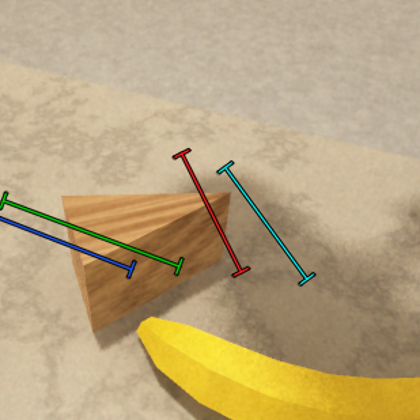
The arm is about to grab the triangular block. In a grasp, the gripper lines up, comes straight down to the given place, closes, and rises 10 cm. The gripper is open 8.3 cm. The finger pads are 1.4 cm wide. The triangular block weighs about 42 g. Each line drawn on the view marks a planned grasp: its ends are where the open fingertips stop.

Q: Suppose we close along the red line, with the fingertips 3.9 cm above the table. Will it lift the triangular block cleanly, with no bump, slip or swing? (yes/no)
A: yes
